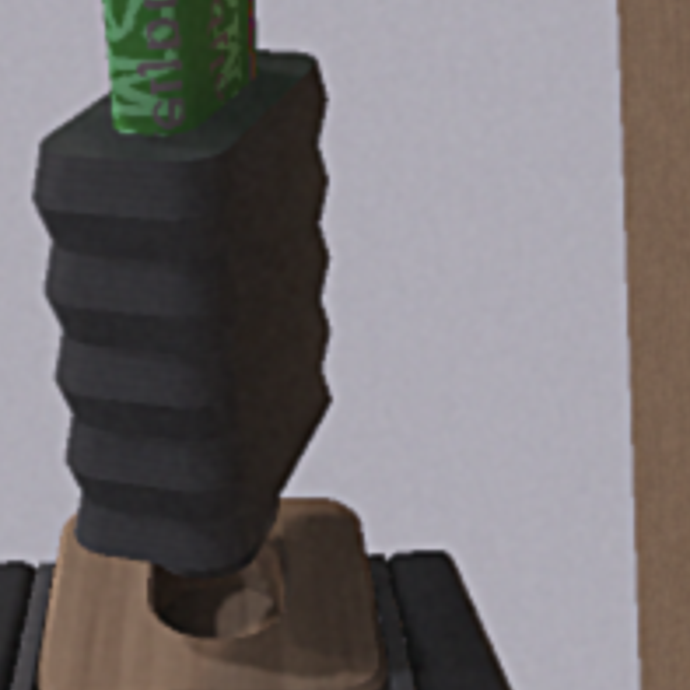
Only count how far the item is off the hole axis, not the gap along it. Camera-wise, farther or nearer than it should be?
Farther
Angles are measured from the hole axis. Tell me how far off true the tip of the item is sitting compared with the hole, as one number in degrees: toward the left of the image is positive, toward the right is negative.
-2°
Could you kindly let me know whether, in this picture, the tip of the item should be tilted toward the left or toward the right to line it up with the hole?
The tip should be tilted toward the left.
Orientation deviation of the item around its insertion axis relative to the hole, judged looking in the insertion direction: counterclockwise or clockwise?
clockwise
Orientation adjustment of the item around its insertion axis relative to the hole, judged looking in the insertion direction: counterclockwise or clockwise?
counterclockwise
